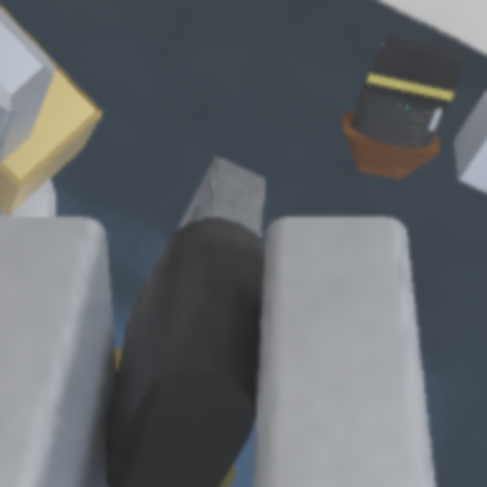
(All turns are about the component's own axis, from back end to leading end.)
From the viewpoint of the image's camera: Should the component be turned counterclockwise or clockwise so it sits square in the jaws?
counterclockwise
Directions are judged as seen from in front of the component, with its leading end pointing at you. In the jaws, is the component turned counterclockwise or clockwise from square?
counterclockwise
